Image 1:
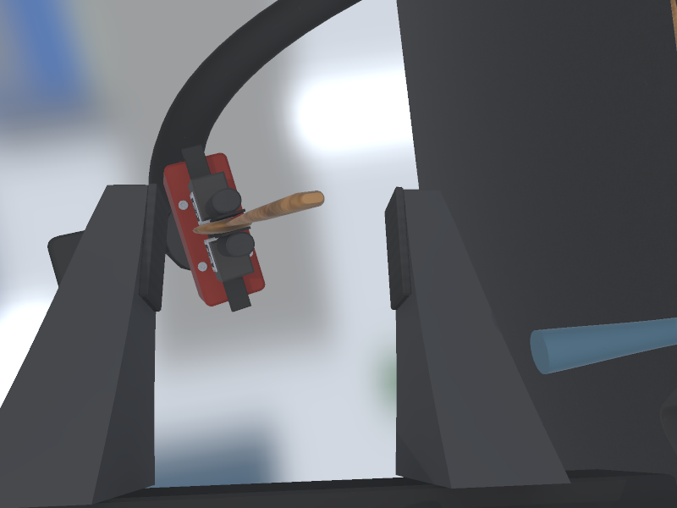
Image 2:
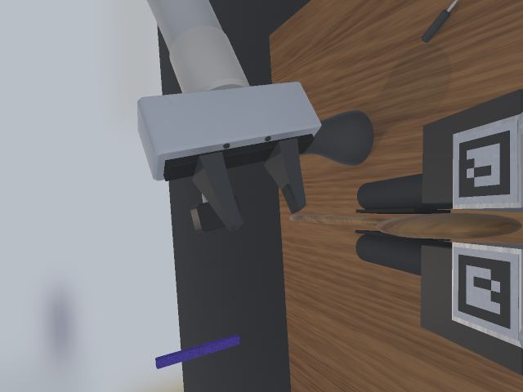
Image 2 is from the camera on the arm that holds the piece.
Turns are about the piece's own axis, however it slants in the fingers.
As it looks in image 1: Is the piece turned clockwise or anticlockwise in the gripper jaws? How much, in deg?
Clockwise, 8°
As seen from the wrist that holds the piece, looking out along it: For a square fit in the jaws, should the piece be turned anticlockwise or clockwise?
Clockwise
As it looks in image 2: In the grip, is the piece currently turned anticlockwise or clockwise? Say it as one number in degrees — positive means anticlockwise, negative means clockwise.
8
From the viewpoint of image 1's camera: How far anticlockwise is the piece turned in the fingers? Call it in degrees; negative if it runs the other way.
-8
